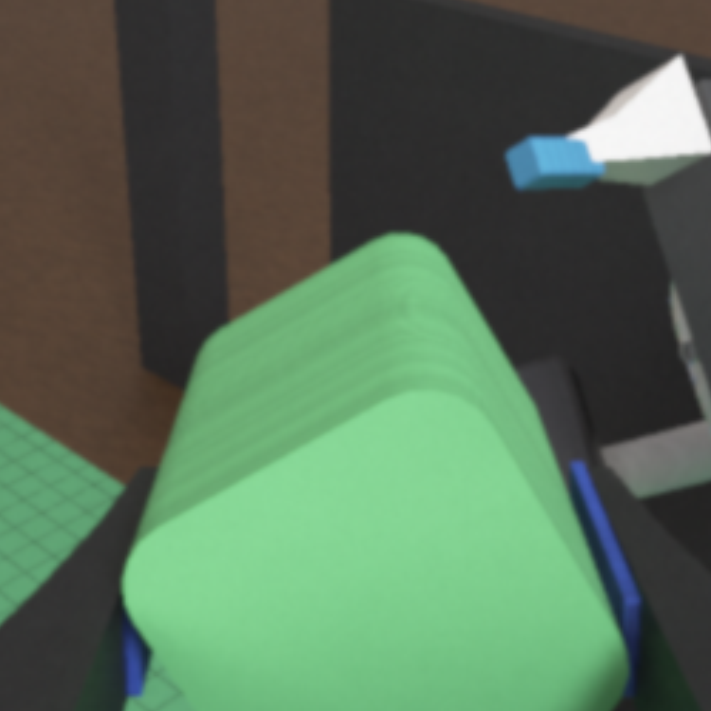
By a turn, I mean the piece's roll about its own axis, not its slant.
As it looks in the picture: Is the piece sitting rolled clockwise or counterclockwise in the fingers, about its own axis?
Counterclockwise
